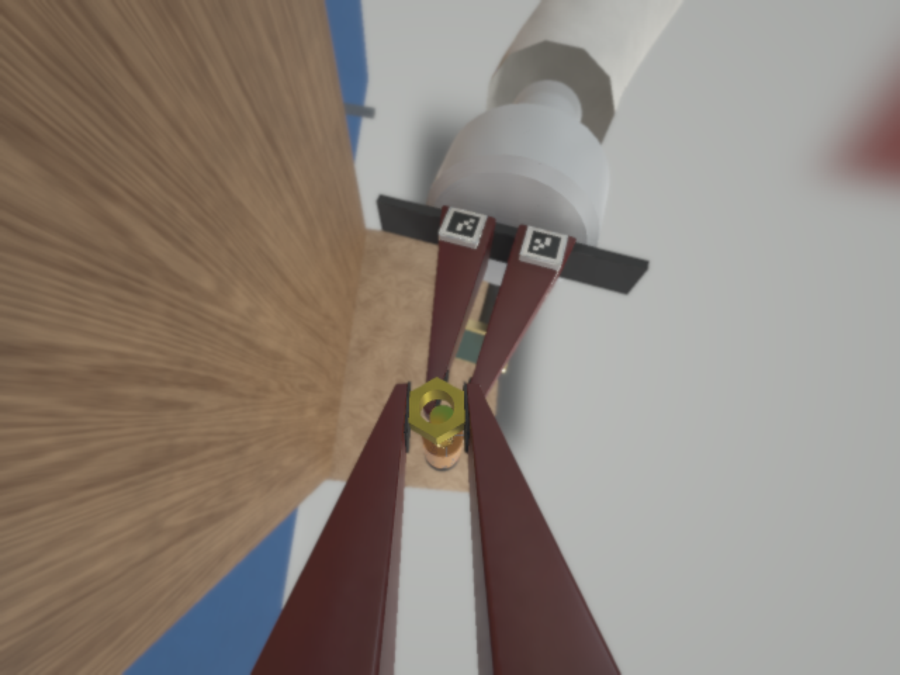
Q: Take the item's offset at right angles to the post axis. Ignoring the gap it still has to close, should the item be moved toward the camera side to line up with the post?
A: No

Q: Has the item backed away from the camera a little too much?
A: No

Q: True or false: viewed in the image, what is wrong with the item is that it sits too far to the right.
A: False

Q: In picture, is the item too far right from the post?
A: No

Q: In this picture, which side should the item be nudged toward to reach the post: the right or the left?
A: It should be nudged toward the right.
